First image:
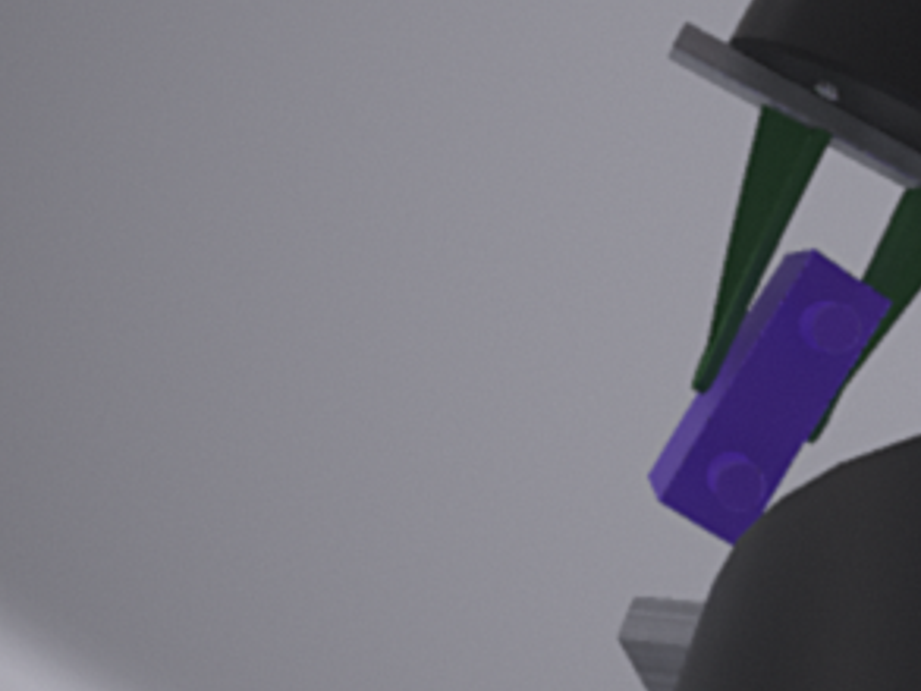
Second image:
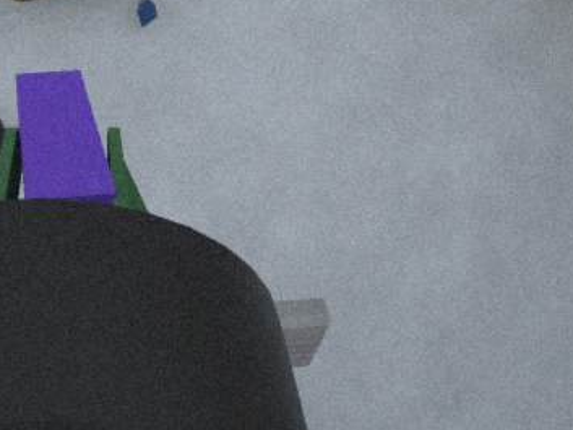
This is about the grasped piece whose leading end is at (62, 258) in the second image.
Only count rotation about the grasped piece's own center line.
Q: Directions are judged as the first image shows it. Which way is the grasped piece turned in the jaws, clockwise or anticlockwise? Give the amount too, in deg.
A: clockwise, 8°
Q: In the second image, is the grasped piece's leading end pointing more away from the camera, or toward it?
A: away
